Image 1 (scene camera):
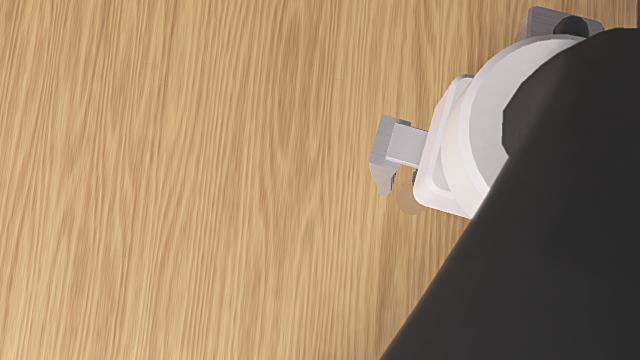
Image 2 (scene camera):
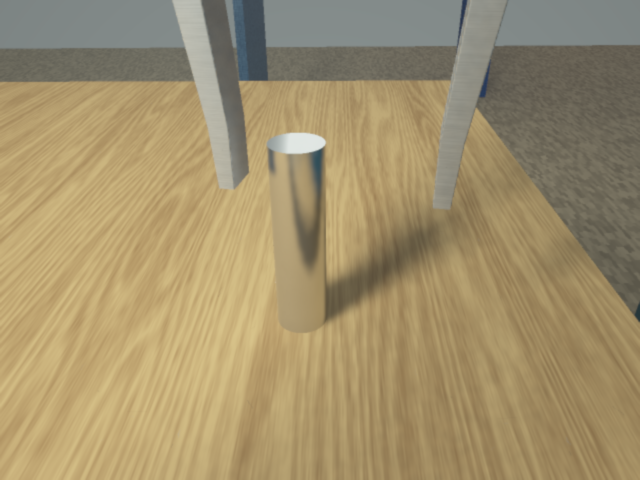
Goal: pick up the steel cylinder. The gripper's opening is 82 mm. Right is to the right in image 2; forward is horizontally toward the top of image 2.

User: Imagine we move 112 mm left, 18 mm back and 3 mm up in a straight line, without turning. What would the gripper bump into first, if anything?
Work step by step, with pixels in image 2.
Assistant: Path of the gripper's tip: (334, 188) to (48, 203)
Height above the table: 76 mm to 80 mm
Nothing is in the way.
Answer: Nothing
